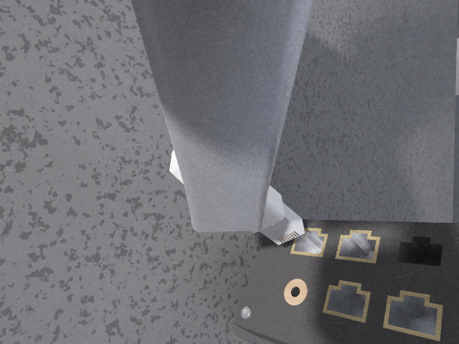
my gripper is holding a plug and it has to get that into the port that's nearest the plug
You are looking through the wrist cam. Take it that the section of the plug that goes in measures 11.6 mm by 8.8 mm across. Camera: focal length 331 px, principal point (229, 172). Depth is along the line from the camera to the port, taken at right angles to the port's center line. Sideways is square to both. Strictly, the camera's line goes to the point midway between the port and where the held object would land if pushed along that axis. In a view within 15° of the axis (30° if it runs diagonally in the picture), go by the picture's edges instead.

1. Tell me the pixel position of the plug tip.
(290, 232)
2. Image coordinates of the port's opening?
(308, 244)
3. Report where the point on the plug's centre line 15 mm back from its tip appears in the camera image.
(267, 213)
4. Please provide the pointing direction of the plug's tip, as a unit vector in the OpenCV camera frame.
[0.65, 0.53, 0.55]
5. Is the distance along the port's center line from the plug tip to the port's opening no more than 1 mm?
No
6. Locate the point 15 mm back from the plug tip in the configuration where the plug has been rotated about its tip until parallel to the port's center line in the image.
(267, 212)
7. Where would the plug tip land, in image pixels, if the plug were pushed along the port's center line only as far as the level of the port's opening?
(305, 244)
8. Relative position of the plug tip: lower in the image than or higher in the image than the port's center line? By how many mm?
Lower, 1.2 mm
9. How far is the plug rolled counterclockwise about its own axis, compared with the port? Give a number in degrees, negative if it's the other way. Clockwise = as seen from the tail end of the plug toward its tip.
27
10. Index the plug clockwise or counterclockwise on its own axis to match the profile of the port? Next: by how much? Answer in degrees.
Clockwise, 27 deg
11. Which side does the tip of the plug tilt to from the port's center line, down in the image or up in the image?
Up
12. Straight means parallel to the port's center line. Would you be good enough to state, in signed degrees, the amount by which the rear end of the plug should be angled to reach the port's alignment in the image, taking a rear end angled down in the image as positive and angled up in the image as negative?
-2°
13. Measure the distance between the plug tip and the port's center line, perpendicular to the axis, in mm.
1.6 mm
